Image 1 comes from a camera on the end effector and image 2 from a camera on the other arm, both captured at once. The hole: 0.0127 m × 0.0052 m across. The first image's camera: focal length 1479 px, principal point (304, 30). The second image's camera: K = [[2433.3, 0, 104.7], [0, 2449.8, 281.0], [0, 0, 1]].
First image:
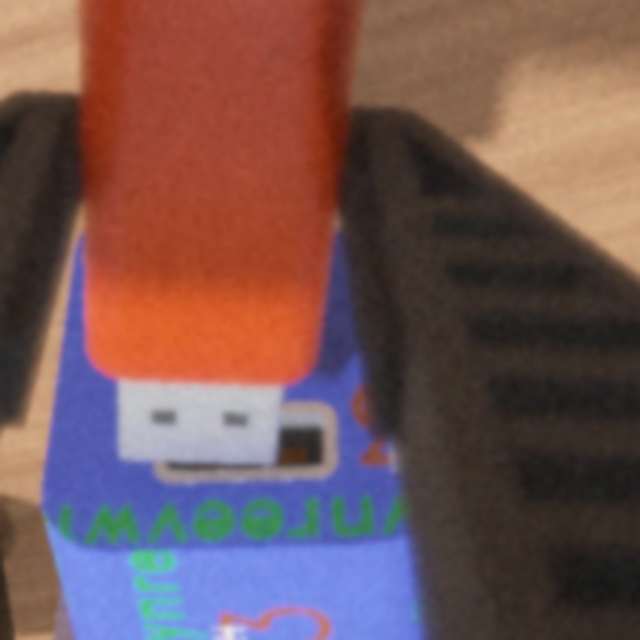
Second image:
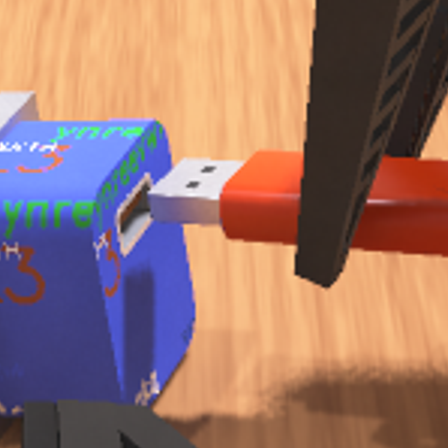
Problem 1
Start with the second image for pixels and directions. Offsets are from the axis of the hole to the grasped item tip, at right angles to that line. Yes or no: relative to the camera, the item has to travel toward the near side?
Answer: Yes

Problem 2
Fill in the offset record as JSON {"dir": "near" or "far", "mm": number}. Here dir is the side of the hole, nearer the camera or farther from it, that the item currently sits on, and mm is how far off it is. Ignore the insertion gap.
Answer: {"dir": "far", "mm": 2.1}

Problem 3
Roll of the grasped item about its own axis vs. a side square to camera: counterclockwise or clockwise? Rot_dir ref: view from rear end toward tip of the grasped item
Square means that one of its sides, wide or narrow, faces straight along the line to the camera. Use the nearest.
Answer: counterclockwise

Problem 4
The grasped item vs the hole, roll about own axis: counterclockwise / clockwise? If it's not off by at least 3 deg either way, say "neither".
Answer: neither

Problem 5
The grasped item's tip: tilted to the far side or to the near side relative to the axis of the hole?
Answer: far side

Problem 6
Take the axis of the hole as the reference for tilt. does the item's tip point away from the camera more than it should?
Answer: yes

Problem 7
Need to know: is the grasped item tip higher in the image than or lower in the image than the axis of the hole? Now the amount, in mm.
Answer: 3.6 mm higher

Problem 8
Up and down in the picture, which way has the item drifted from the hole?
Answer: Up
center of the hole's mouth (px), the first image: (245, 441)
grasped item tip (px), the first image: (198, 438)
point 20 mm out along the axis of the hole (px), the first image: (228, 277)
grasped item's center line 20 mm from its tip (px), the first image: (207, 265)
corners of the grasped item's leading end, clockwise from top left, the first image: (123, 412), (275, 417), (275, 466), (118, 460)
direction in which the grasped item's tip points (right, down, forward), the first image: [-0.08, 0.77, 0.63]
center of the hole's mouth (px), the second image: (136, 214)
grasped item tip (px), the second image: (166, 189)
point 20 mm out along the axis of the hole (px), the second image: (269, 215)
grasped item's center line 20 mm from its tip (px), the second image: (295, 197)
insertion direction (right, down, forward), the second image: [-0.92, -0.02, 0.38]
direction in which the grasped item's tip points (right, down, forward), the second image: [-0.88, -0.08, 0.47]
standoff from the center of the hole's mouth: 3.9 mm
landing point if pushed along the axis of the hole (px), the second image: (141, 189)
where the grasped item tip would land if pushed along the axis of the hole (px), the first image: (202, 467)

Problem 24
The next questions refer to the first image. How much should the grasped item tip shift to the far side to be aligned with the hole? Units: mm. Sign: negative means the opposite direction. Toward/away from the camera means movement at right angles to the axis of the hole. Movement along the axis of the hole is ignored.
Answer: +1.8

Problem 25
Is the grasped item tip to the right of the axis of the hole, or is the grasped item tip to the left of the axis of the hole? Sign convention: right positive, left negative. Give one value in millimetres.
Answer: -3.7

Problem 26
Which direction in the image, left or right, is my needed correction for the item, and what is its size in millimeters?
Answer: Right, 3.7 mm
